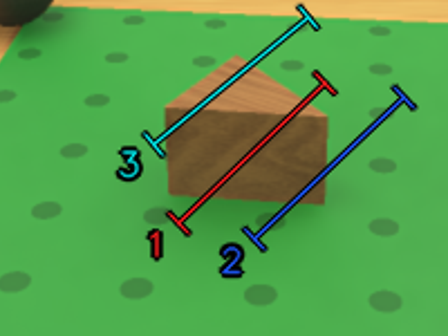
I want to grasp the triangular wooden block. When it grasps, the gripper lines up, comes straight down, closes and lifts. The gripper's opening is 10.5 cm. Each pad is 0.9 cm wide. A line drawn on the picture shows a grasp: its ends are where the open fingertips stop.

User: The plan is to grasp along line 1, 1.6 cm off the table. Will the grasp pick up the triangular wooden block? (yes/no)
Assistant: yes
